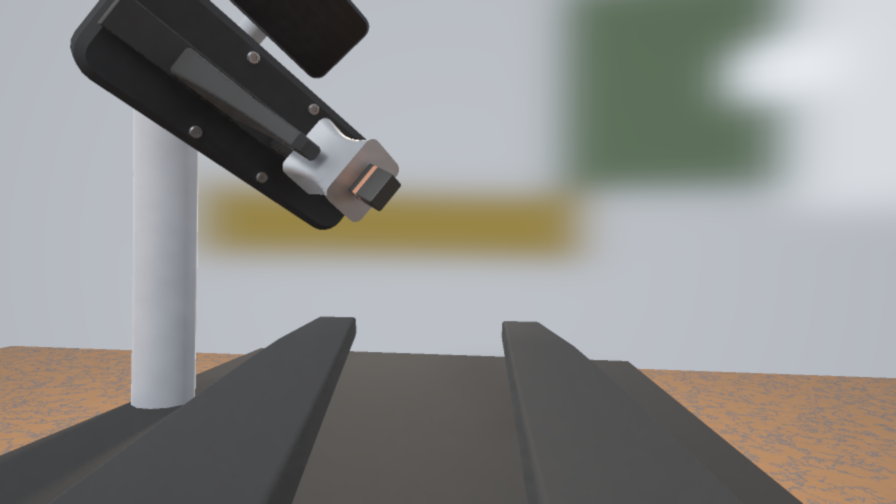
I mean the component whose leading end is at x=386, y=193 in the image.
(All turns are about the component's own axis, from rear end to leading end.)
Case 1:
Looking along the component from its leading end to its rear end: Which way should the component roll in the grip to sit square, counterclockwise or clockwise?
Counterclockwise
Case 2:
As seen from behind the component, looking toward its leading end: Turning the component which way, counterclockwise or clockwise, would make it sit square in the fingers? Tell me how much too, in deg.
Clockwise, 5°
